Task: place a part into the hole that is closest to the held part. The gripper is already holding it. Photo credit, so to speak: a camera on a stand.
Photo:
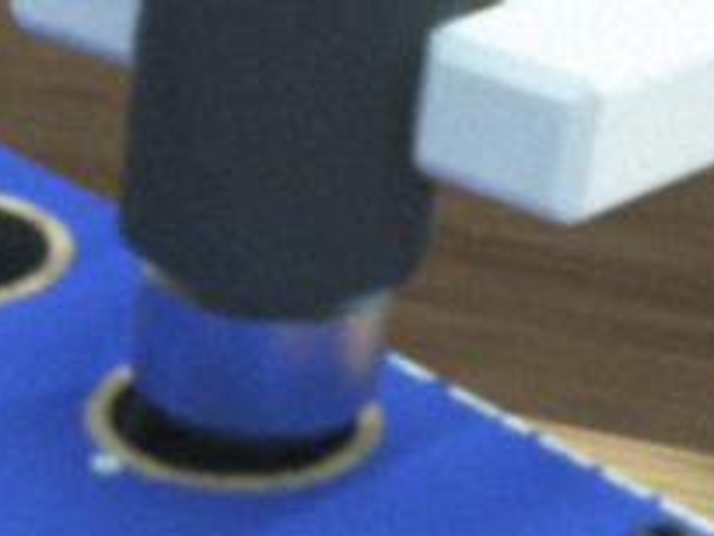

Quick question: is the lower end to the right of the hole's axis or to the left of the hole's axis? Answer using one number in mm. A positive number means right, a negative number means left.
1.1
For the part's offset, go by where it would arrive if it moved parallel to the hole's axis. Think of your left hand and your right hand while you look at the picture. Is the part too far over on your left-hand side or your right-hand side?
It's too far over on the right-hand side.
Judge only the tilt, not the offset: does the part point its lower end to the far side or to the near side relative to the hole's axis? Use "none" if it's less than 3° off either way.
none
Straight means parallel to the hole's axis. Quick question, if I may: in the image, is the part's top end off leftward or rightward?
It is off 4° rightward.
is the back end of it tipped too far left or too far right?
right
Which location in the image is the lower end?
[247, 407]
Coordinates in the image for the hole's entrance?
[232, 417]
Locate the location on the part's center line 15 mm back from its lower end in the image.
[273, 219]
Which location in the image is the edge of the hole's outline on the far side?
[236, 358]
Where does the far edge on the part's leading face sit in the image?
[250, 368]
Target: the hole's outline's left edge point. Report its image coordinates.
[106, 411]
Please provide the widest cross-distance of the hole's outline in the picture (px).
253
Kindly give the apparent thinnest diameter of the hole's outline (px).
120
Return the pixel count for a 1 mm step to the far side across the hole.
6.6
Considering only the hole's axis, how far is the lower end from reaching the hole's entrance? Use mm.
0.5 mm
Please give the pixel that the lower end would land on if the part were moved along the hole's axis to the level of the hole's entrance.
[247, 414]
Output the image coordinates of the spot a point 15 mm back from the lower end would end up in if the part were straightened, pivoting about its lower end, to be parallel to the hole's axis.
[259, 219]
